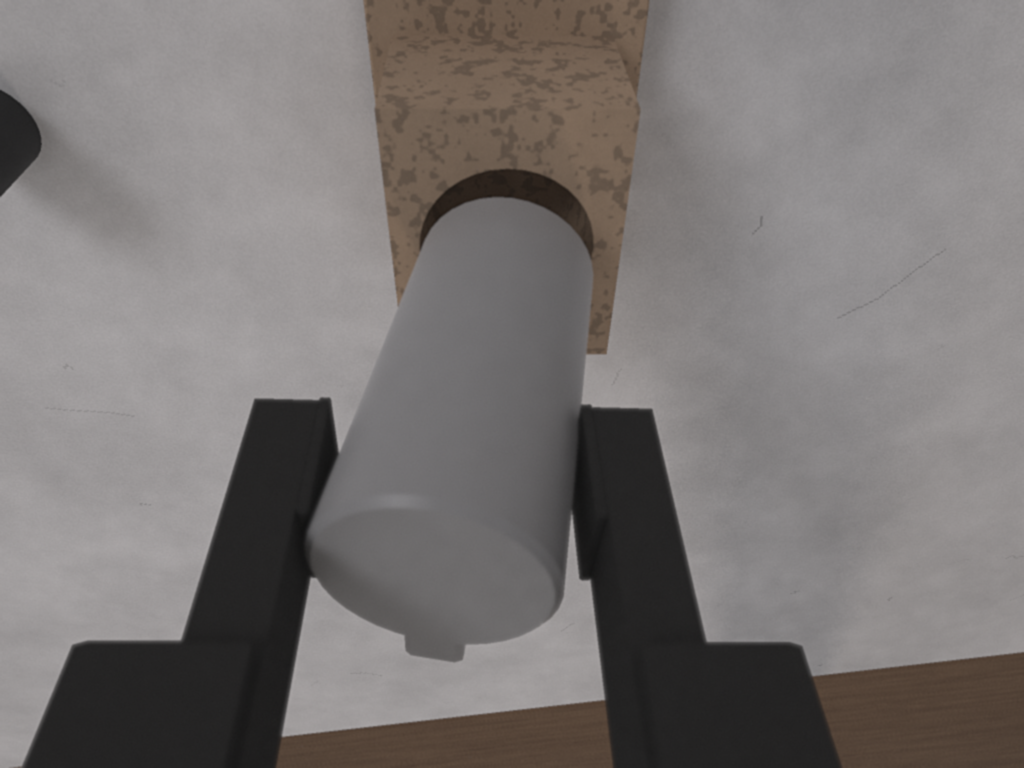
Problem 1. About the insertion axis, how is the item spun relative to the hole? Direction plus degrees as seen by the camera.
CW 3°
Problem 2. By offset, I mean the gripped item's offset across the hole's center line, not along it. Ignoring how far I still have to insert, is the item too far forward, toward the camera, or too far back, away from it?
It's too far back.
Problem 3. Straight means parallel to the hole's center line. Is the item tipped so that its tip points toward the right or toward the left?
Its tip points toward the right.
